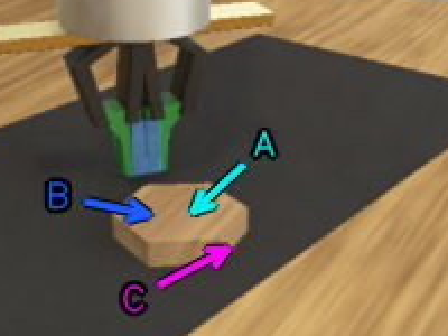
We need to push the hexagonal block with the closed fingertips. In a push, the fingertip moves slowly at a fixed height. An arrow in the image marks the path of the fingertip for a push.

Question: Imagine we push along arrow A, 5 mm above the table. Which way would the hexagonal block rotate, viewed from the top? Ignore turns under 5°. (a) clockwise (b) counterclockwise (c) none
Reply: c
